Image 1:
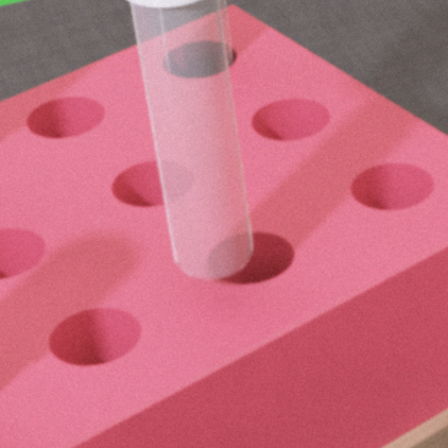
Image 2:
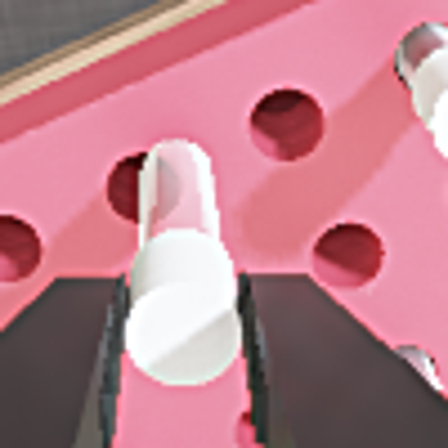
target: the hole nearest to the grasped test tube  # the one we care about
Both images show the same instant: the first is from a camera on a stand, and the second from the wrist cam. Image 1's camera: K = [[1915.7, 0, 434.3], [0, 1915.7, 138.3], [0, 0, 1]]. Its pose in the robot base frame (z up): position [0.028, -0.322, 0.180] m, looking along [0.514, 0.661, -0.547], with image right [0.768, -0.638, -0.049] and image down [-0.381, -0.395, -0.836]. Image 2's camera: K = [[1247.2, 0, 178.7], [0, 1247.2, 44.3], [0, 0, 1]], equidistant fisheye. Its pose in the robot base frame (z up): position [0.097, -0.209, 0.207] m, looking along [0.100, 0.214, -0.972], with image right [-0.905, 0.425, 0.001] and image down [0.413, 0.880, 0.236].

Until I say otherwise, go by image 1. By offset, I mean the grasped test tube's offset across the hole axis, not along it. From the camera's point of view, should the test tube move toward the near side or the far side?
Toward the far side.
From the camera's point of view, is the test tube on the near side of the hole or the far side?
The near side.
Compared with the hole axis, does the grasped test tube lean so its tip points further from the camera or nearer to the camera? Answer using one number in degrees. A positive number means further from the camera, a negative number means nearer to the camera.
2
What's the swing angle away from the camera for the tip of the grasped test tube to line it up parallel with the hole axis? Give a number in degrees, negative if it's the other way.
-2
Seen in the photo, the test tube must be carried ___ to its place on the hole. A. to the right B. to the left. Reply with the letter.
A
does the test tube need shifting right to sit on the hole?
yes
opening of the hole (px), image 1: (250, 257)
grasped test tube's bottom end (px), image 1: (214, 257)
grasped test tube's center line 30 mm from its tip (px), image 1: (182, 48)
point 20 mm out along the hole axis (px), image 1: (234, 123)
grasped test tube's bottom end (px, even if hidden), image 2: (176, 170)
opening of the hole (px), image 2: (143, 188)
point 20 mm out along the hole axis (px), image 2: (139, 242)
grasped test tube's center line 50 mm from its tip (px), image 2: (183, 320)
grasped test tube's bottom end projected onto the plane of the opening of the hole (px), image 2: (176, 160)
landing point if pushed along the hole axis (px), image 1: (218, 285)
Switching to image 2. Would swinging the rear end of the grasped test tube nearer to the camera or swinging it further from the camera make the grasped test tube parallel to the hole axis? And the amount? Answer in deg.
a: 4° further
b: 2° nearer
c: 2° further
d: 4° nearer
c
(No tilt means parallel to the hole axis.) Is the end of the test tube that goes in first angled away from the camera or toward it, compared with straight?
away
